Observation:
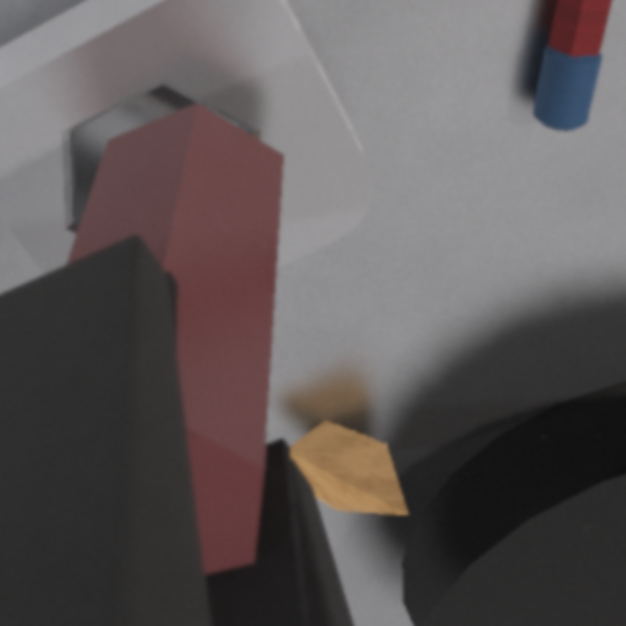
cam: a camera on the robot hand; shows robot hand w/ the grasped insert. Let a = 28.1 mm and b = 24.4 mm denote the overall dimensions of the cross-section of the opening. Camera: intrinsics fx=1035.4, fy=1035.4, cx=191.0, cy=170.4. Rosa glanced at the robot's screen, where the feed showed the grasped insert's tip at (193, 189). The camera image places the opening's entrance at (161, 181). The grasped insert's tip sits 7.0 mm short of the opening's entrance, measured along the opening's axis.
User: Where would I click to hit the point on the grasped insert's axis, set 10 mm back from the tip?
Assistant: (184, 235)
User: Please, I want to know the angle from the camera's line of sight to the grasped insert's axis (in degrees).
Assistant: 35
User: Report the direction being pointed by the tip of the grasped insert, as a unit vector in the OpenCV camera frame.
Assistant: [0.11, -0.55, 0.83]
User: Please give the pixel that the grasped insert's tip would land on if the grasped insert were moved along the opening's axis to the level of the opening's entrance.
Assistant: (190, 162)
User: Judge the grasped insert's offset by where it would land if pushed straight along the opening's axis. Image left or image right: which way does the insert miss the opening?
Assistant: Image right
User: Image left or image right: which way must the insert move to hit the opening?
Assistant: Image left
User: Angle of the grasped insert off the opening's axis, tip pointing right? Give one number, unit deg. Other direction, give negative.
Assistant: 10
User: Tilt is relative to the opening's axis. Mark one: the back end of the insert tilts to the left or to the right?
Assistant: left
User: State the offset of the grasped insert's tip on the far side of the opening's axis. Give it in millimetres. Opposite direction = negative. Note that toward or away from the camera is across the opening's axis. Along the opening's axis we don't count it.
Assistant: -2
